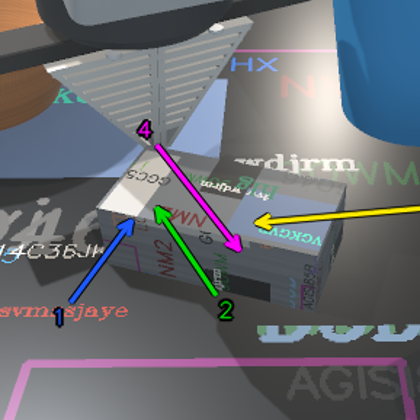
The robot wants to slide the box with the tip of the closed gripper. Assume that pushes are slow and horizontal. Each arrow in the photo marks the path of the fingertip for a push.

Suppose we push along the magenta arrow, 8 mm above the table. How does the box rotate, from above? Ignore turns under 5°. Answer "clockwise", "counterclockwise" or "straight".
counterclockwise
